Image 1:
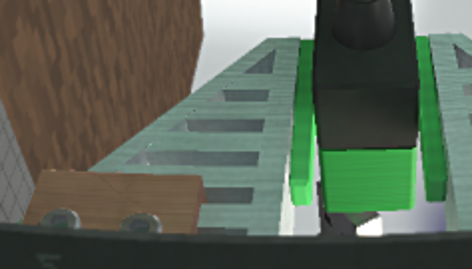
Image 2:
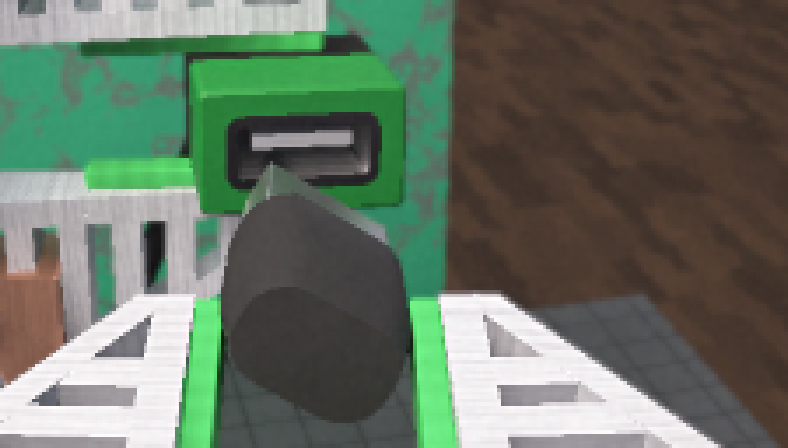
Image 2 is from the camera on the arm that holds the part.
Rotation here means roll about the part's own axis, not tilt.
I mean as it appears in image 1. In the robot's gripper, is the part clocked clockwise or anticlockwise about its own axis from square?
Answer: Anticlockwise

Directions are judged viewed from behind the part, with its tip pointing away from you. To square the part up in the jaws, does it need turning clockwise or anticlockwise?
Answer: Anticlockwise
